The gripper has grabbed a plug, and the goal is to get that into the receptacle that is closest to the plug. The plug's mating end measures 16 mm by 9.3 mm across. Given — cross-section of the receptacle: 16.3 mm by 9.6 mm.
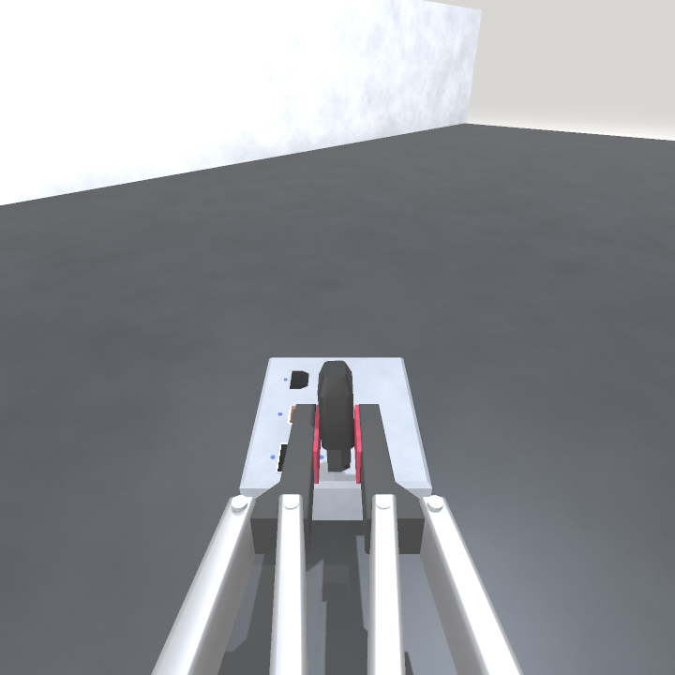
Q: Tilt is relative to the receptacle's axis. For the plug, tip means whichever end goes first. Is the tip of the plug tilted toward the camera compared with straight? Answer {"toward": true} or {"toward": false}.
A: {"toward": true}
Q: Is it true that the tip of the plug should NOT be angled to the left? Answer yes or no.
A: no
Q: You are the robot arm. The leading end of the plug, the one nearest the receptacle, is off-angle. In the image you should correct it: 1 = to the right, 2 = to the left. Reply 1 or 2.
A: 2
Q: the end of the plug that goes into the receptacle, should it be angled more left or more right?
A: left
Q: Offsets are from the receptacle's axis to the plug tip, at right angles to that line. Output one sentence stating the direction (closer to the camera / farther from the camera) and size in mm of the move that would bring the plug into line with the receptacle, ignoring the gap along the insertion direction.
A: Move it 7.4 mm farther from the camera.
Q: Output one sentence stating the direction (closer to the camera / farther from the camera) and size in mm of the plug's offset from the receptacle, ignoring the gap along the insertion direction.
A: The plug is 7.4 mm closer to the camera.
